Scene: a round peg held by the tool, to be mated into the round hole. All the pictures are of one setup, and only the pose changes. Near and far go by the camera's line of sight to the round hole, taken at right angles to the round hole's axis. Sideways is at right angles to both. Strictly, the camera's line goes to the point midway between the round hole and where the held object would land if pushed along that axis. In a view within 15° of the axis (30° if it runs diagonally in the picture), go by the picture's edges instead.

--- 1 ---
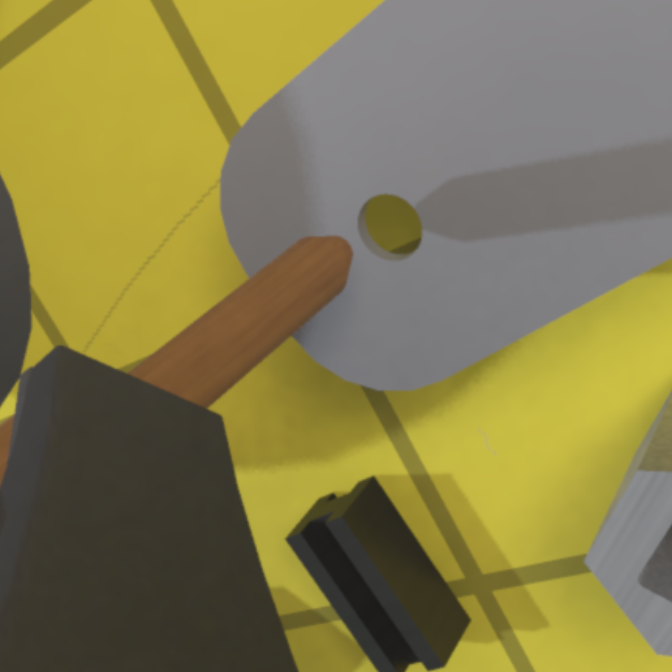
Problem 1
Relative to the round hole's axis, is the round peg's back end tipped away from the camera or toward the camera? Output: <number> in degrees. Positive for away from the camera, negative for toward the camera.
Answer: 7
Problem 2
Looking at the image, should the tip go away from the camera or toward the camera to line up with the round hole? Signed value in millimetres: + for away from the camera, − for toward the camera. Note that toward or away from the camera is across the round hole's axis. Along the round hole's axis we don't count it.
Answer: -2
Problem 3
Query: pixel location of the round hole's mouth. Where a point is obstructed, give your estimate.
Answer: (389, 227)
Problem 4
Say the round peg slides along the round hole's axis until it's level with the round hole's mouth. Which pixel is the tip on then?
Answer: (365, 228)
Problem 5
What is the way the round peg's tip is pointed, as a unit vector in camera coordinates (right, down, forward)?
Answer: [0.55, -0.53, 0.64]

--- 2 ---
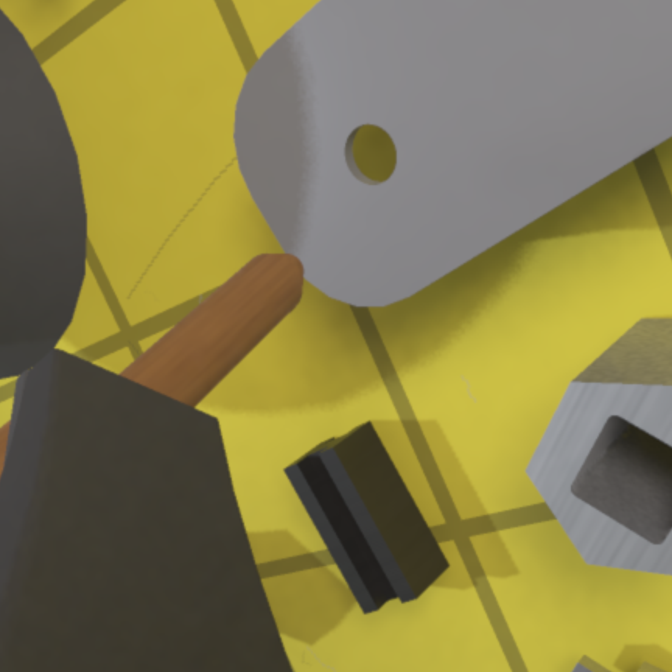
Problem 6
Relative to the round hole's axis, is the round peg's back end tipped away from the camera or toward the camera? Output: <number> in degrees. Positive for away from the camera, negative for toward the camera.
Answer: -4
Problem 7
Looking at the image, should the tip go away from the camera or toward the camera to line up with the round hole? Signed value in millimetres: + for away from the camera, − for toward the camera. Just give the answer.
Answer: 2
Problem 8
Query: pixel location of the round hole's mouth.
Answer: (370, 154)
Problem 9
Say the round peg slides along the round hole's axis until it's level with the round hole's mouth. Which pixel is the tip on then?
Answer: (406, 210)
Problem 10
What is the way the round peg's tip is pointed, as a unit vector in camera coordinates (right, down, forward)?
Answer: [0.44, -0.52, 0.73]

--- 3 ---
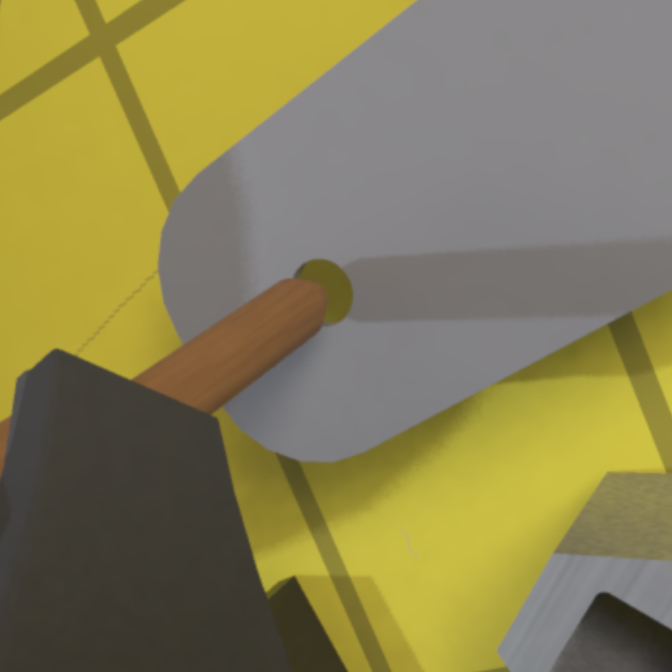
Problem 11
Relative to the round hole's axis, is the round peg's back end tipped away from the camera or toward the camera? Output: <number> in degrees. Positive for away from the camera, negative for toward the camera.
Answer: 7
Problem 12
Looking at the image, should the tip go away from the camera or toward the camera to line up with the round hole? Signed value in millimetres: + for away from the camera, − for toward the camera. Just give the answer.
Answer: 0
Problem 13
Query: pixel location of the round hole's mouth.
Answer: (321, 293)
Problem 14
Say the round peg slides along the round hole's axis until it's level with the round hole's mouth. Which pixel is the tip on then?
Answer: (318, 293)
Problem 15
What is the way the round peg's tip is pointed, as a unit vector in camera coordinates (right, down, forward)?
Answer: [0.51, -0.44, 0.74]

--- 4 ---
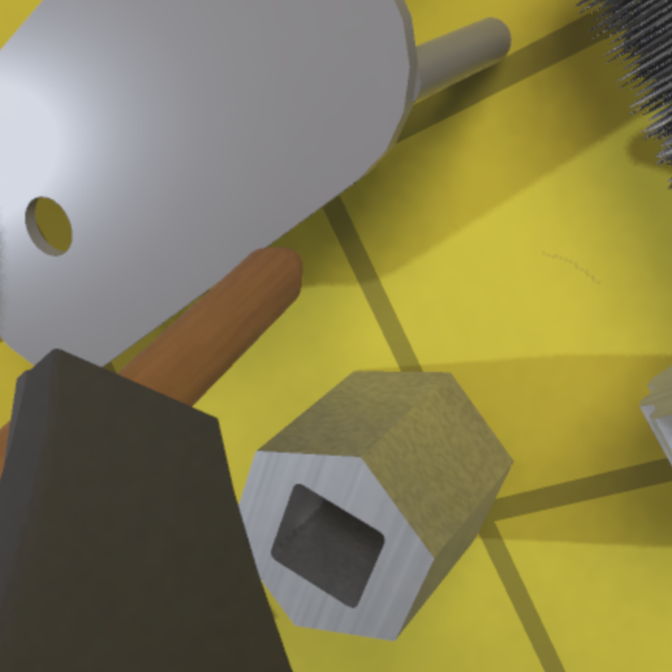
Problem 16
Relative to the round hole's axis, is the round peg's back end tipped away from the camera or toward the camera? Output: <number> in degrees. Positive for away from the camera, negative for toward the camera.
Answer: -1
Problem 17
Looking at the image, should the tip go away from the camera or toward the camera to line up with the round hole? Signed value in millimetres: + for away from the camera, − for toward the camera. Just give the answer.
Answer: 31
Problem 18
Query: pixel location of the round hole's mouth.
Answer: (48, 226)
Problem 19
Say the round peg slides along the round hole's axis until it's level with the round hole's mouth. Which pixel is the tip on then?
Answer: (290, 261)
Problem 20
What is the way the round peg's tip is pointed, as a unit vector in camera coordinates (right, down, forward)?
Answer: [0.44, -0.53, 0.73]
